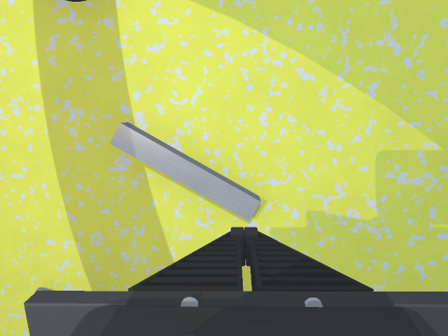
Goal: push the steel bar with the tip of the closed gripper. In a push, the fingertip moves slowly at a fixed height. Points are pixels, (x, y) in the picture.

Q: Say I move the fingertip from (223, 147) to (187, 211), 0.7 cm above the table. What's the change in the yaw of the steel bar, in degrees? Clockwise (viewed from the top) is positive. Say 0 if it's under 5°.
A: 42
